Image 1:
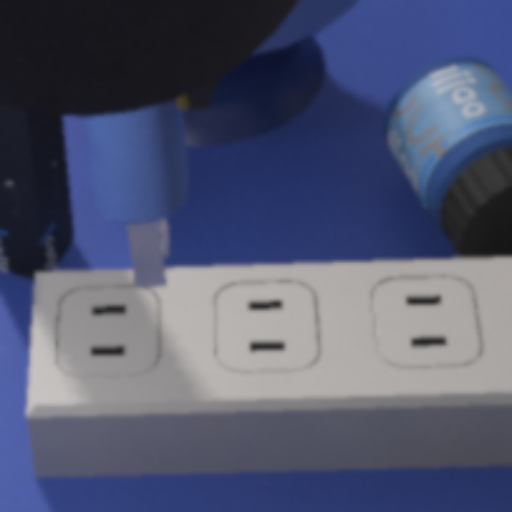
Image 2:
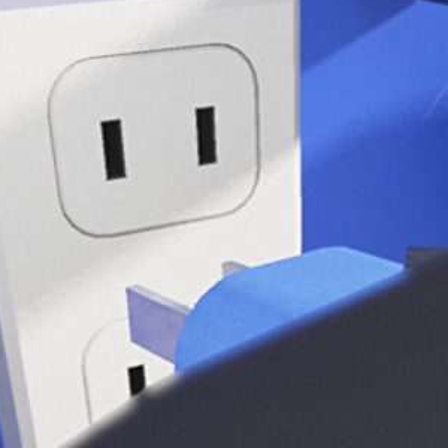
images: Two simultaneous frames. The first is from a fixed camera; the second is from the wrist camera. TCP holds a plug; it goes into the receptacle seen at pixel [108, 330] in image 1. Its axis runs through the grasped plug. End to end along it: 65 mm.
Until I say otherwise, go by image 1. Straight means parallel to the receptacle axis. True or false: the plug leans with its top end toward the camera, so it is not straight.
False
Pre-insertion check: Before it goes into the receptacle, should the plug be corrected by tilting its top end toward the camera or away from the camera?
Its top end should be tilted 13° toward the camera.
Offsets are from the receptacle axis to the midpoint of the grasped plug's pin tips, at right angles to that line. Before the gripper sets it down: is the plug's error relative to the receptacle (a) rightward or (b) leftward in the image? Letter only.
a
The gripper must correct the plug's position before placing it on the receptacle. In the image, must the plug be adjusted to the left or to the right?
To the left
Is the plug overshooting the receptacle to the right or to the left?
right
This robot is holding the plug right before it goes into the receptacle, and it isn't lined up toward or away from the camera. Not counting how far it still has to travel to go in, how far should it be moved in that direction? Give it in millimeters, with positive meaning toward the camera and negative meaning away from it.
-8.2 mm
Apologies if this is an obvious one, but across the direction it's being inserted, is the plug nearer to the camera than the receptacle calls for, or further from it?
nearer
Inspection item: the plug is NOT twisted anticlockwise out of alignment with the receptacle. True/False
True
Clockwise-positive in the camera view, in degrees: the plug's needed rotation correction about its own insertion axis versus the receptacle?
-3°
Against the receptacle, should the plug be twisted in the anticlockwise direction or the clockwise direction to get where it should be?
anticlockwise
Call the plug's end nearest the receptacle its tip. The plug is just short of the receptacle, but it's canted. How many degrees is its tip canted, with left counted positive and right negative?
-3°
